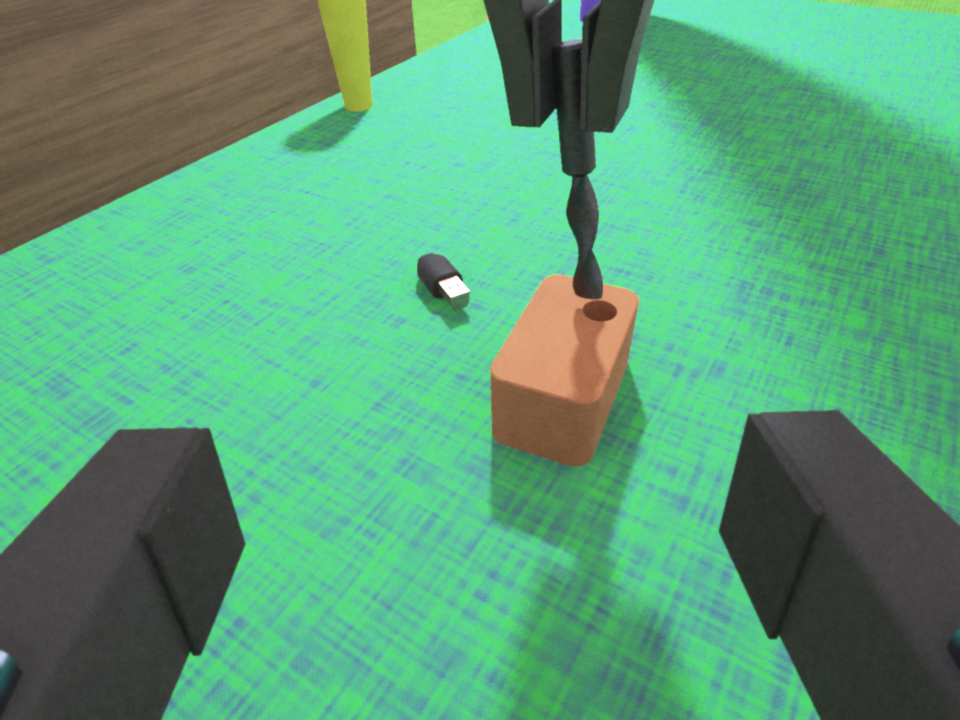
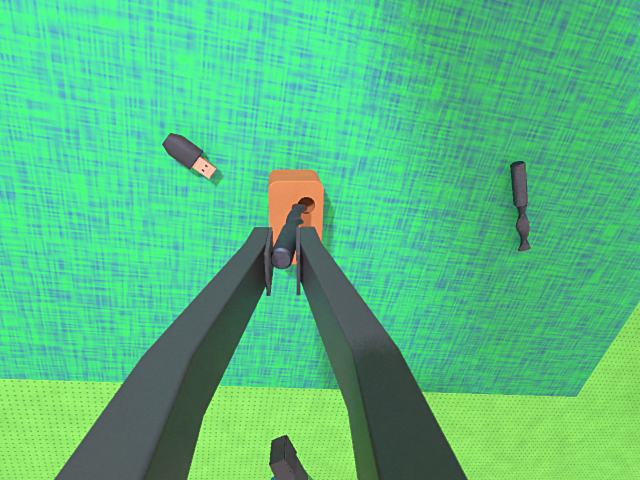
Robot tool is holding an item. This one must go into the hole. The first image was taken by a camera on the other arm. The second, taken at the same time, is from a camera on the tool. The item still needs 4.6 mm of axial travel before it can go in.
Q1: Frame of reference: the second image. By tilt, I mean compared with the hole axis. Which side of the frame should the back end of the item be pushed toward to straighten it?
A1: Right
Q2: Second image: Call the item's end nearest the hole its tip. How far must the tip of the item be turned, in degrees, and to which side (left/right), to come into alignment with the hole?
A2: 9.1 degrees, left
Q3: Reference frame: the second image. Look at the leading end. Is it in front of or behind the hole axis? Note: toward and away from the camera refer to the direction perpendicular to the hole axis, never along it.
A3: in front
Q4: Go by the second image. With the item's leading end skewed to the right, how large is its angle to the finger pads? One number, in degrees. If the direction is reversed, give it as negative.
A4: 6.4
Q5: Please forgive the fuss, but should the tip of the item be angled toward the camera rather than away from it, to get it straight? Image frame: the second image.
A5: Yes
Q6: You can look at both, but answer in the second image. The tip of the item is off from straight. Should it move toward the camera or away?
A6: toward
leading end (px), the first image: (588, 295)
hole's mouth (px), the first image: (599, 310)
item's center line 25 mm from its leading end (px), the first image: (583, 222)
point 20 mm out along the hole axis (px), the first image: (606, 257)
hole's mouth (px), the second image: (306, 205)
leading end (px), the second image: (299, 207)
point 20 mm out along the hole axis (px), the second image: (309, 217)
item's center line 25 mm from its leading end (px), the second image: (294, 221)
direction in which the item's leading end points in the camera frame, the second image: [0.05, -0.37, 0.93]
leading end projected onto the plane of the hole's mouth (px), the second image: (299, 204)
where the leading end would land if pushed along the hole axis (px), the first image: (587, 306)
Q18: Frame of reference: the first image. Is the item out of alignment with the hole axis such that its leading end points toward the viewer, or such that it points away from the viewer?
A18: toward
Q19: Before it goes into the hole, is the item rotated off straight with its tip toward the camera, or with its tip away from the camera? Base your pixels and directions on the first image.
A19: It's rotated with its tip toward the camera.
